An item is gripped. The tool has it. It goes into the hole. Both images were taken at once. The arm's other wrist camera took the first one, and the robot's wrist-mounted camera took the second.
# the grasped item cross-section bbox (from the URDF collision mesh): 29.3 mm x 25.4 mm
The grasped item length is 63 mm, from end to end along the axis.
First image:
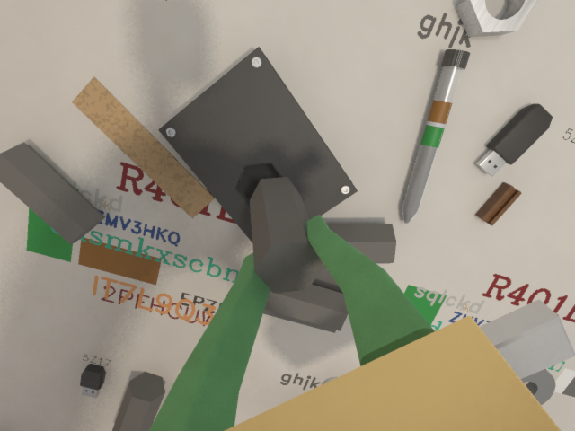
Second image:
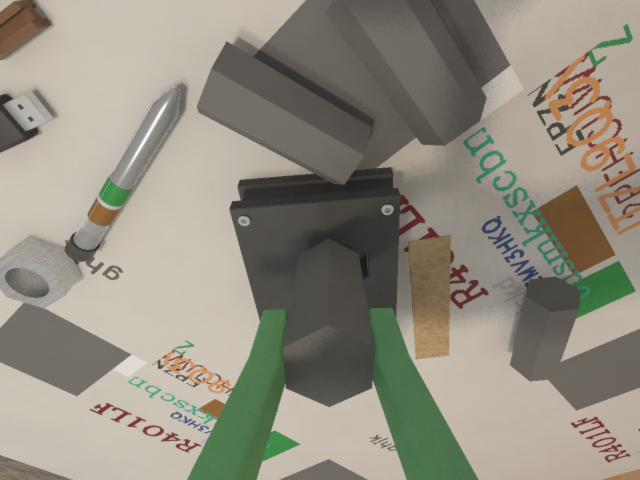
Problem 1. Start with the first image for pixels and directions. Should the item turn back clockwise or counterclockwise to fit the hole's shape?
counterclockwise
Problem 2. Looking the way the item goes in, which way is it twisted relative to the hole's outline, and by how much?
Clockwise, 4°
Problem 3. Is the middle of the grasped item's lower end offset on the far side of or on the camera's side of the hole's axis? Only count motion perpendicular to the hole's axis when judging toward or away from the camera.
far side
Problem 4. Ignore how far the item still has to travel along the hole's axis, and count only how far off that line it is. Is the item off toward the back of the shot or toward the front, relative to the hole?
Toward the back
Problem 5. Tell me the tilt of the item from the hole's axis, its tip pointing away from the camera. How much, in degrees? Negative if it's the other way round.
-9
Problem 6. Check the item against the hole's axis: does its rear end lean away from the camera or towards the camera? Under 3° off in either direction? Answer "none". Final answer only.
away
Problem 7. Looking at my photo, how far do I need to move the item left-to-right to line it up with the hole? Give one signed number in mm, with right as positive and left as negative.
-10 mm
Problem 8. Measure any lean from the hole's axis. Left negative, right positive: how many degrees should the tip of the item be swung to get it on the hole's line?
11°
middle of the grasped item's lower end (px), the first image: x=275, y=198
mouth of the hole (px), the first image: x=261, y=186
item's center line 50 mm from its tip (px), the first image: x=286, y=250
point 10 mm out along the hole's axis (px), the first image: x=259, y=191
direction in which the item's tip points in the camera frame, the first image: [-0.13, -0.52, 0.85]
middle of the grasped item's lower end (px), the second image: x=329, y=269
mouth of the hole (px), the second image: x=340, y=267
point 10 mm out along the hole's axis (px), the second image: x=341, y=281
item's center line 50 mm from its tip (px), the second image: x=328, y=341
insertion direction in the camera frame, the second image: [0.00, -0.60, 0.80]
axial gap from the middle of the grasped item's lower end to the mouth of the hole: 11 mm
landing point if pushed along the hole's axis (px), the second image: x=328, y=254
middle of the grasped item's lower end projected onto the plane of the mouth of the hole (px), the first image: x=276, y=193
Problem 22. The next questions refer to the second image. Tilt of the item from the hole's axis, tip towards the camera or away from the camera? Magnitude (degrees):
away, 14°
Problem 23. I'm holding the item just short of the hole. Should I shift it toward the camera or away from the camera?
I should shift it away from the camera.
